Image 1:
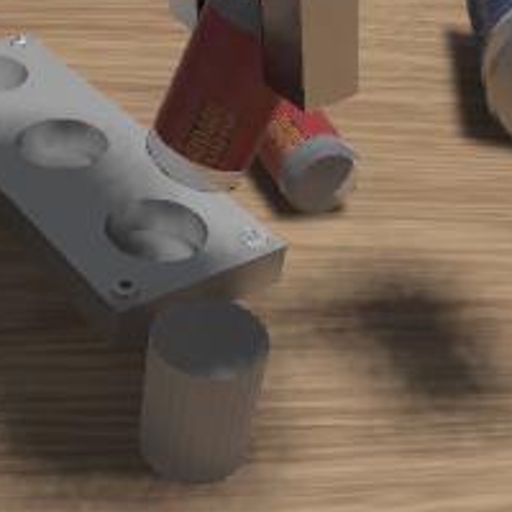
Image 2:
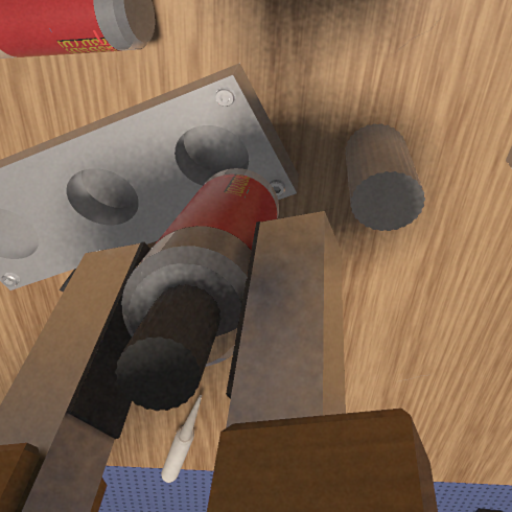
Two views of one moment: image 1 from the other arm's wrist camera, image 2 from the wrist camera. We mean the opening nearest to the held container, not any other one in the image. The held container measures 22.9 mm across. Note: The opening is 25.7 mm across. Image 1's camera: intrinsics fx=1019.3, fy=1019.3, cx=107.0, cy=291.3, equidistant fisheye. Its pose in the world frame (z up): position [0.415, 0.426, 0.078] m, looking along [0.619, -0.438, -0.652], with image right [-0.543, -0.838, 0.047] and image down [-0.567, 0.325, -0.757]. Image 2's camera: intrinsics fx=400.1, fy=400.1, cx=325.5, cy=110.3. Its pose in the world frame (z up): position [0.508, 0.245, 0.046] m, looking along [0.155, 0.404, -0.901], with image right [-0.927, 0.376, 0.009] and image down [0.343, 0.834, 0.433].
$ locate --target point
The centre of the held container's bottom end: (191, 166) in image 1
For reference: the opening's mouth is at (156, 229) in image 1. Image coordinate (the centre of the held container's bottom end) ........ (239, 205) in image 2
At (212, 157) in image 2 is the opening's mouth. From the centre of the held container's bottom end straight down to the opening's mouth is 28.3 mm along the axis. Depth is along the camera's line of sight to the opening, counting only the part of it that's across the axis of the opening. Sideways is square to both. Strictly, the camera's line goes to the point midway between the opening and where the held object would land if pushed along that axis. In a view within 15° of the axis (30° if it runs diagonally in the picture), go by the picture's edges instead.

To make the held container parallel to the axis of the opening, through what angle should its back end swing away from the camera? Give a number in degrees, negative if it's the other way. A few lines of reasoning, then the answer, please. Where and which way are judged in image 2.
If it were straight, the held container would be seen about 40° from end-on
It's seen about 24° from end-on
Its back end leans 40 - 24 = 16° toward the camera, so its leading end points away from the camera
Final answer: 16
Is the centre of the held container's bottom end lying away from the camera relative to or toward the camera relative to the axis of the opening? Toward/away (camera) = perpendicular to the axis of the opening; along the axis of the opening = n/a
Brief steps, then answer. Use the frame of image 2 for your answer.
Image 2: leading end at (239, 205), opening at (212, 157)
Image 1: leading end at (191, 166), opening at (156, 229)
Let g be the gap along the axis, d the offset away from image 2's camera, and s the offset to the right in image 2
s ≈ 13.0 mm
In image 2 it looks 9.3 mm out along the axis: 0.58 g + 0.81 d - 0.06 s = 9.3
In image 1 it looks 14.4 mm out along the axis: 0.8 g + 0.07 d - 0.6 s = 14.4
Solving: g = 28.4 mm, d = -7.9 mm
Final answer: toward
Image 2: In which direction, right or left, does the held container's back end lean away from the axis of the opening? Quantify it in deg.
left, 5°
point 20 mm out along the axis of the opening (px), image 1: (163, 161)
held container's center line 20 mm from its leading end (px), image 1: (226, 90)
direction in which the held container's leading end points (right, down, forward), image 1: [-0.33, 0.74, 0.59]
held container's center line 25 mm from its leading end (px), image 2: (218, 248)
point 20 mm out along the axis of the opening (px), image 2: (195, 193)
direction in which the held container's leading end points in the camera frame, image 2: [-0.03, -0.15, 0.99]
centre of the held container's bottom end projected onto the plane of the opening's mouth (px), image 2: (254, 152)
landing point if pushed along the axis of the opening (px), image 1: (179, 266)
